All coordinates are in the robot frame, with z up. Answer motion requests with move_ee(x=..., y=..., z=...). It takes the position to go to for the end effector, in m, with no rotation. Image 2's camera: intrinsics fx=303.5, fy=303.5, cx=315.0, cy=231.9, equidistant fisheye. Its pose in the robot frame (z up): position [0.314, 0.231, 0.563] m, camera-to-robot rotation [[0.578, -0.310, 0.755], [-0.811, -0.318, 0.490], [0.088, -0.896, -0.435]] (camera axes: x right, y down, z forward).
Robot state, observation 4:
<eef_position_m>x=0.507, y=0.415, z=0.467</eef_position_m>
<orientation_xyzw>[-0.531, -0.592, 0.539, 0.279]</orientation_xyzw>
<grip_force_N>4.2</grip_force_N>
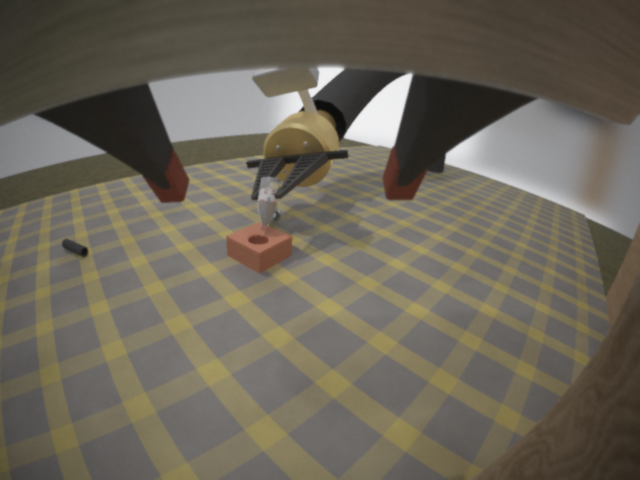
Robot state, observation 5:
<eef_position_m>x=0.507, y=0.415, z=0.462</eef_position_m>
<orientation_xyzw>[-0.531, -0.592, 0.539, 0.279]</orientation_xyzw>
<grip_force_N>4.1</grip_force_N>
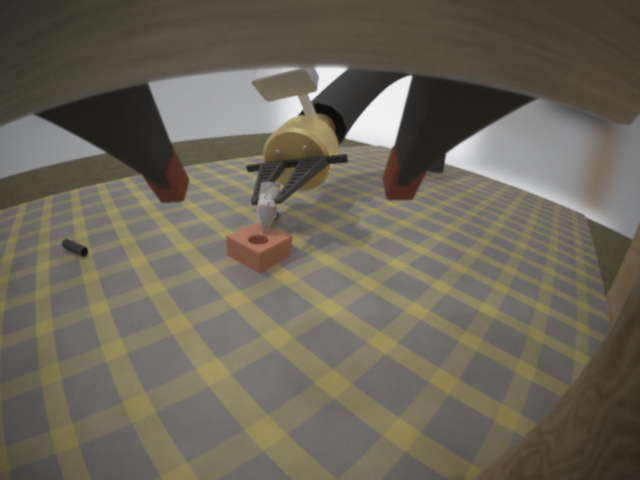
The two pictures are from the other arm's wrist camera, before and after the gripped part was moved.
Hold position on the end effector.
move_ee(x=0.507, y=0.415, z=0.462)

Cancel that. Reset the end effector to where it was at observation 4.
move_ee(x=0.507, y=0.415, z=0.467)

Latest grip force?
4.1 N
